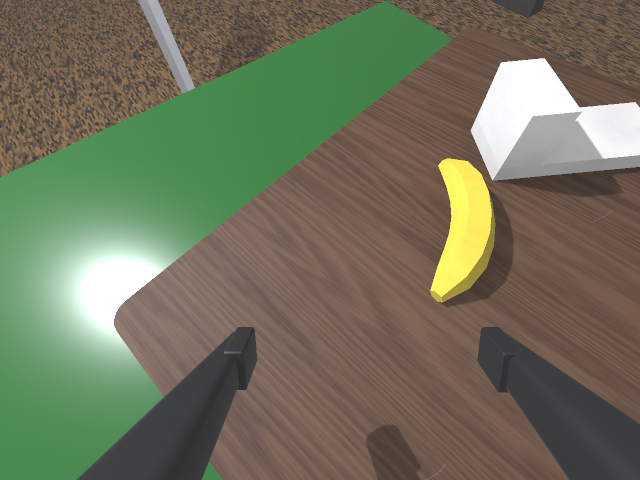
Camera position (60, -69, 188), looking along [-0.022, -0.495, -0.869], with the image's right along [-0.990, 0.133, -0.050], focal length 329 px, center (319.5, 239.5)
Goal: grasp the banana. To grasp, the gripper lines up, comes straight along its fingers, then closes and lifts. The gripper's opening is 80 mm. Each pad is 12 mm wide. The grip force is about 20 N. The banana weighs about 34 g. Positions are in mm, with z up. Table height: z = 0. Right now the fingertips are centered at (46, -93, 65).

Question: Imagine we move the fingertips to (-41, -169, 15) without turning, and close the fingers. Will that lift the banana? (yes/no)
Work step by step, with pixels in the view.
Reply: Open fingertips: (408, 217) and (540, 215)
Their height above the table: 15 mm
Way in: clear.
The fingers overlap it by 17 mm from their tips.
Width at the pads: 27 mm
Once gripped, the pads press on it about 20° from head-on.
Weight: about 34 g
Center of mass: (465, 220)
The pads can hold that.
Answer: yes

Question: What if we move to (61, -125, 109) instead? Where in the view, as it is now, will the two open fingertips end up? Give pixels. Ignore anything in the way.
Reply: (169, 210) and (440, 205)

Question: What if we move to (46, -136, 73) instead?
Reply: (248, 233) and (446, 230)

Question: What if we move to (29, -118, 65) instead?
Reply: (295, 275) and (497, 274)

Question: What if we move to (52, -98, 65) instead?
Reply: (239, 333) and (457, 333)
